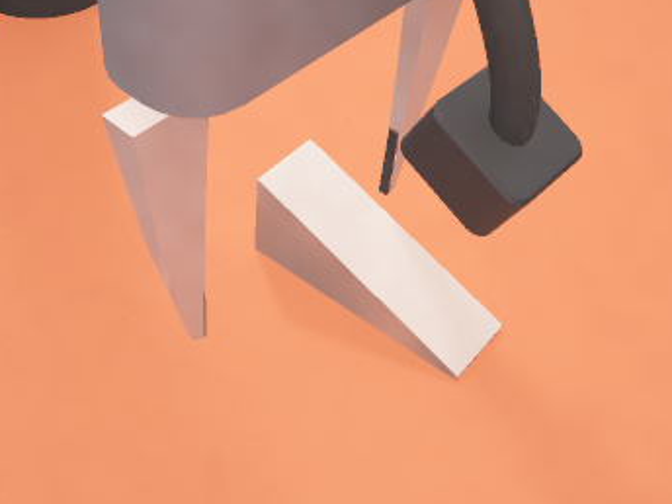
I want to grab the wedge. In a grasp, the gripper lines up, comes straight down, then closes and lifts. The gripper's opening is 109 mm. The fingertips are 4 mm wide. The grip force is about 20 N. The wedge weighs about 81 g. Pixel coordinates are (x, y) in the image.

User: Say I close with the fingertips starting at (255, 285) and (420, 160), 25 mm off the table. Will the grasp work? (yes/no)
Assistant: yes
